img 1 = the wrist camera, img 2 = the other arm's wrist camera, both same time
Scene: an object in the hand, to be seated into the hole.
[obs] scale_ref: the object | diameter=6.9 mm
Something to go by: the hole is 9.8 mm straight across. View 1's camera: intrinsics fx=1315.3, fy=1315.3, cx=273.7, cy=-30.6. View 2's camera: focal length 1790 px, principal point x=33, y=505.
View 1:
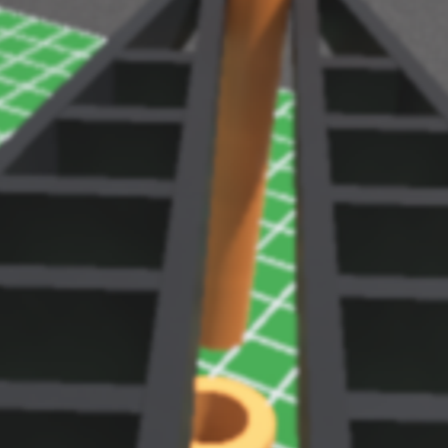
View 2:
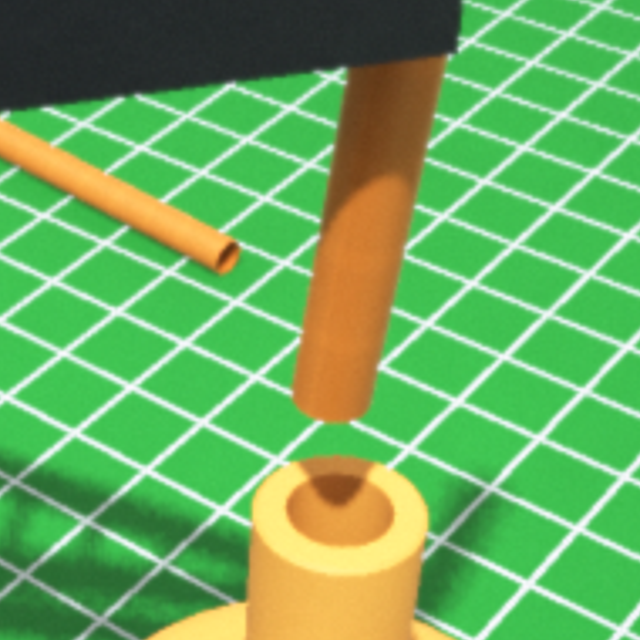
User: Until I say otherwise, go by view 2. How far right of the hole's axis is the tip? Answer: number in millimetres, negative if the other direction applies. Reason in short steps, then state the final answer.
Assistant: Tip at x=331, y=395, hole at x=339, y=510
Gap along the axis ≈ 13.3 mm
Pushed straight in, it lands at x=320, y=508
Its miss has a component of 19.2 px left
Scale that way ≈ 11.2 px/mm
Offset = 19.2 / 11.2 = 1.7 mm
=> -1.7

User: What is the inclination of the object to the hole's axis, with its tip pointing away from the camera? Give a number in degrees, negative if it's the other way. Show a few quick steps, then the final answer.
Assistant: If it were straight, the object would be seen about 51° from end-on
It's seen about 47° from end-on
Its upper end leans 51 - 47 = 4° towards the camera, so its tip points away from the camera
=> 4
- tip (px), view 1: x=215, y=334
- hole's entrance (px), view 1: x=209, y=417
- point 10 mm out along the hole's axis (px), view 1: x=214, y=348
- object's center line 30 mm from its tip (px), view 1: x=246, y=94
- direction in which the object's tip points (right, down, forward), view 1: [-0.13, 0.95, 0.28]
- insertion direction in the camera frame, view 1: [-0.07, 0.93, 0.35]
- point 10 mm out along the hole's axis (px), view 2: x=348, y=426
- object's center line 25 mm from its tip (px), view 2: x=378, y=155
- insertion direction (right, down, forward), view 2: [0.04, 0.73, 0.68]
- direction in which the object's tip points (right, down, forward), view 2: [-0.02, 0.68, 0.74]
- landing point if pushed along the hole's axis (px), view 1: x=209, y=426

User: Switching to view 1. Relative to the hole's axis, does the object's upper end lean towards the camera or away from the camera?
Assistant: away

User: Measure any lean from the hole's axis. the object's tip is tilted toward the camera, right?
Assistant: yes

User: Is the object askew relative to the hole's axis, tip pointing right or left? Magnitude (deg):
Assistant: left, 3°
